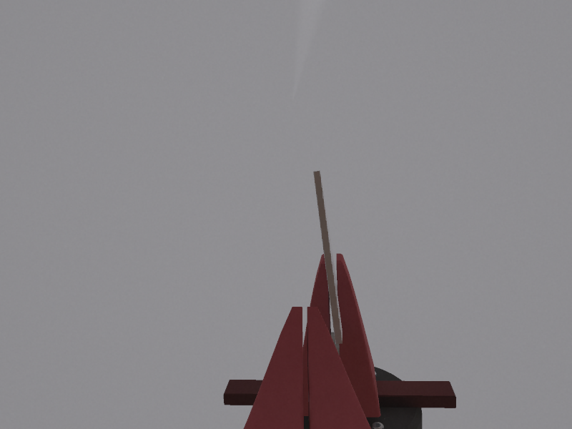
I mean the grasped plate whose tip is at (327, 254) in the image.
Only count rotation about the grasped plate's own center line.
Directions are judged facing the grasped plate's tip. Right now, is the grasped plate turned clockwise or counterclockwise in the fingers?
counterclockwise

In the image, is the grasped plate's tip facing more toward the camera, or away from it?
toward
